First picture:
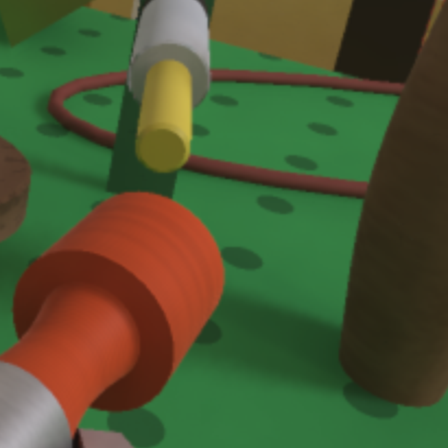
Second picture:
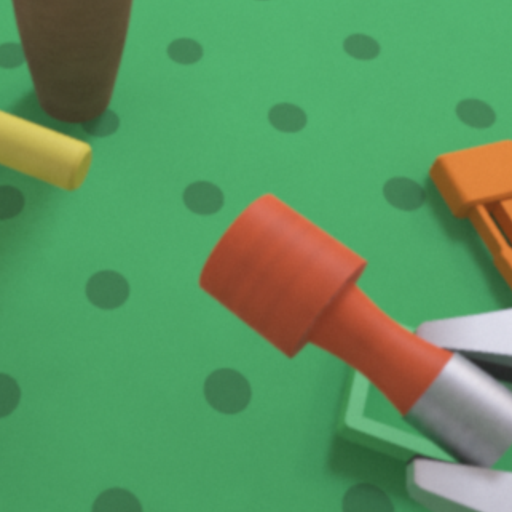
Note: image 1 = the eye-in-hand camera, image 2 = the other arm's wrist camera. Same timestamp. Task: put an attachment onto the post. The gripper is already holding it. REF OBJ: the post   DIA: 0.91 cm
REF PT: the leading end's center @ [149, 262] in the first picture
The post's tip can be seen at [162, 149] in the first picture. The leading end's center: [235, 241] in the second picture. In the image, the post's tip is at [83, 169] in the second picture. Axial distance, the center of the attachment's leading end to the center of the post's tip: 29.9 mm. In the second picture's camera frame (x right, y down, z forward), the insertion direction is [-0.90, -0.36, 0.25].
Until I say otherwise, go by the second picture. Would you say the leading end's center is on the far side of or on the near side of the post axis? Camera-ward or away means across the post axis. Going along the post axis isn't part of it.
far side

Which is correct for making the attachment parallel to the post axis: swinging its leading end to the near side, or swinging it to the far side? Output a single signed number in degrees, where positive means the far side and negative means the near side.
-10.8

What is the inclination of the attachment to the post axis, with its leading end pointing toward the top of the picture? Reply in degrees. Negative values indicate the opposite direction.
15.1
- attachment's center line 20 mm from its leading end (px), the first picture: [87, 334]
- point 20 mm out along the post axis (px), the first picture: [157, 204]
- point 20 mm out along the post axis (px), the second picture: [185, 209]
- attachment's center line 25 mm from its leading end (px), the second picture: [356, 331]
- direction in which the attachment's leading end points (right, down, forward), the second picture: [-0.71, -0.58, 0.40]
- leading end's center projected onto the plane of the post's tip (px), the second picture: [83, 181]
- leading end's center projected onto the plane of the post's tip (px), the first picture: [158, 170]
